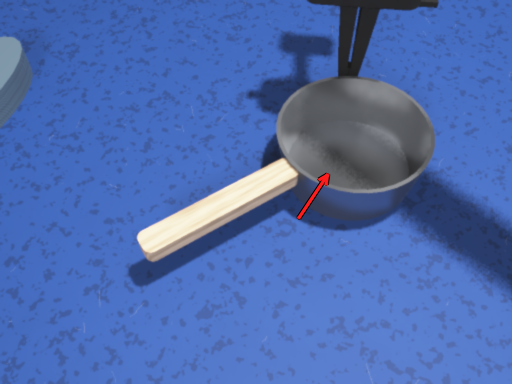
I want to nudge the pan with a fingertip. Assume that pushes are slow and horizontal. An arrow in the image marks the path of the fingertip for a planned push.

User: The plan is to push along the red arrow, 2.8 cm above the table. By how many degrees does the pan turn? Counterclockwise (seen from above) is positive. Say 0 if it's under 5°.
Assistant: 0
